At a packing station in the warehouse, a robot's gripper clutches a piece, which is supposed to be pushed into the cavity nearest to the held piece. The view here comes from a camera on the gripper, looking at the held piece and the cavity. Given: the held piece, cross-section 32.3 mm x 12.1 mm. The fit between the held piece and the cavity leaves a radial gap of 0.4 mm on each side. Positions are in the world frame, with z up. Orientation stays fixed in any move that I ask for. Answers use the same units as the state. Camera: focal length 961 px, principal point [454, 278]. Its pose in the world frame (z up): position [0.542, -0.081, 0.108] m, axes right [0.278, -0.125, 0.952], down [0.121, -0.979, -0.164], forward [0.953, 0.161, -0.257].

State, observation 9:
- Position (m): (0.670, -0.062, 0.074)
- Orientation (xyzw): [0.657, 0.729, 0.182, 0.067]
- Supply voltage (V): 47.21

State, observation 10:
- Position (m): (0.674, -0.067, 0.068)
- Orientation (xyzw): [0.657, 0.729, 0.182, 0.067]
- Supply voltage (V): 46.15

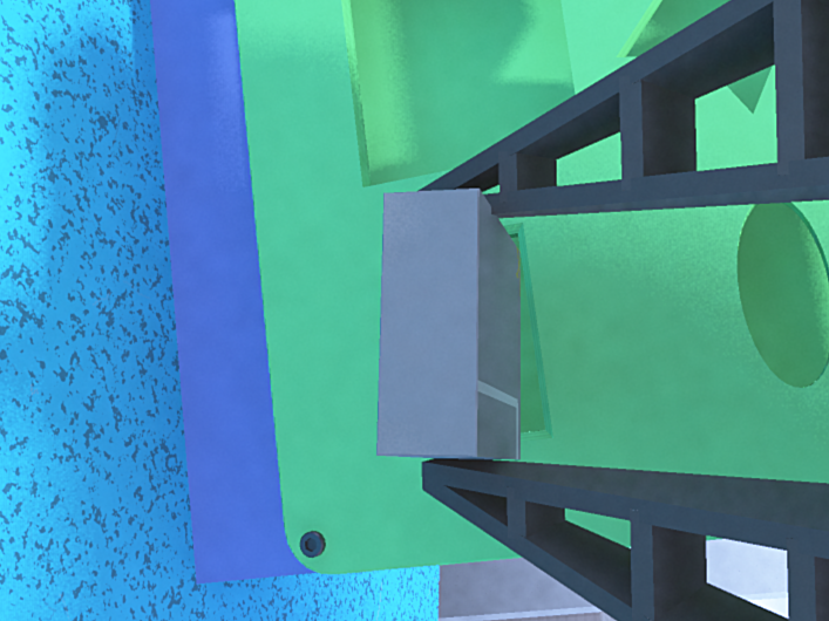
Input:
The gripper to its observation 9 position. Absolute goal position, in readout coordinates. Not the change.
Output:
(0.670, -0.062, 0.074)
